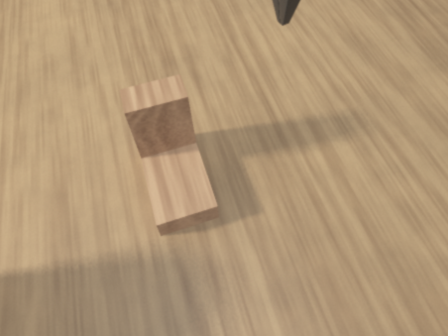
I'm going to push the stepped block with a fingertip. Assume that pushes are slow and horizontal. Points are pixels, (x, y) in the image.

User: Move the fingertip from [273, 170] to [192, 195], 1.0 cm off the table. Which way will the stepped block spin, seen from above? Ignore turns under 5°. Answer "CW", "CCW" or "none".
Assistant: CW
